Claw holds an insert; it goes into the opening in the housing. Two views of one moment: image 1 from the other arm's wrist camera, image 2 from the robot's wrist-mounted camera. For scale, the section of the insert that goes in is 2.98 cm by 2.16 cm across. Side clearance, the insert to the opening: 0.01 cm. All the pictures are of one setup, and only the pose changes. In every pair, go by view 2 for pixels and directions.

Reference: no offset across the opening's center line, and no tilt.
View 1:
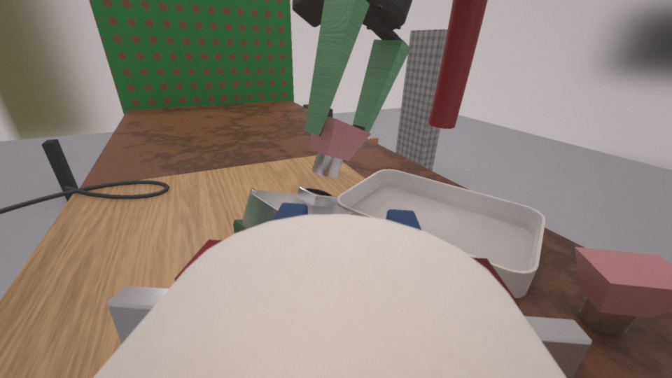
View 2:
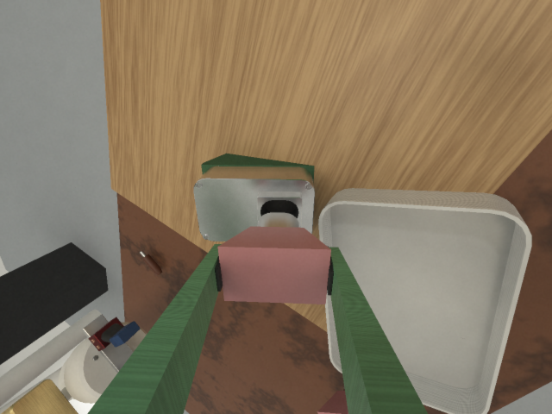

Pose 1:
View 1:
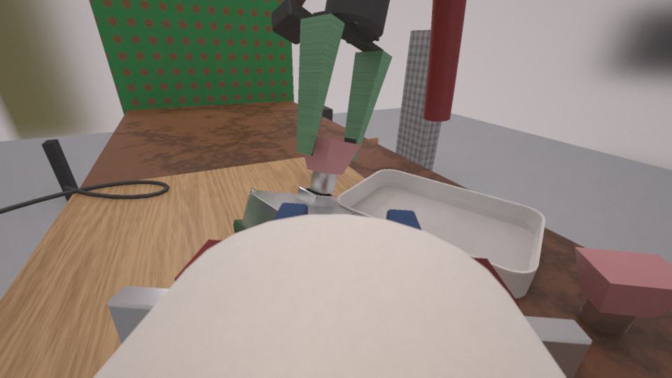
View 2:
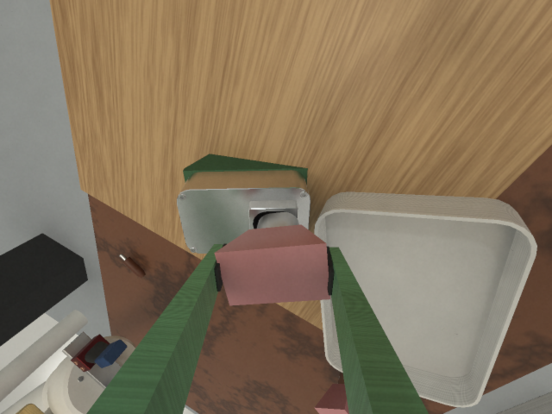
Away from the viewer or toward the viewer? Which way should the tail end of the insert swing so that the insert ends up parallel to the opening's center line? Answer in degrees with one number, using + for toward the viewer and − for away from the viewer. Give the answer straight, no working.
-4.9
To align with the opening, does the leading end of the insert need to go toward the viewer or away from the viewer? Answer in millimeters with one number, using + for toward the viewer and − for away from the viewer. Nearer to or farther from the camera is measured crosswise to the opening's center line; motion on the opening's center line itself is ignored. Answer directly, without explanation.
0.2
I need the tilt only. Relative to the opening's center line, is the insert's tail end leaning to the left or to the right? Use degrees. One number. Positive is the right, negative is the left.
-4.5
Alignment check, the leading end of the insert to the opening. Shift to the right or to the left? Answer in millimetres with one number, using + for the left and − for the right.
3.5
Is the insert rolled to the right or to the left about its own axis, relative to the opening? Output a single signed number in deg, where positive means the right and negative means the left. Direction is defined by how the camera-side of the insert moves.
-7.7
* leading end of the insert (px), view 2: [278, 225]
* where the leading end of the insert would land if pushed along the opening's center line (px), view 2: [278, 223]
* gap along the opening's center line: 1.6 mm
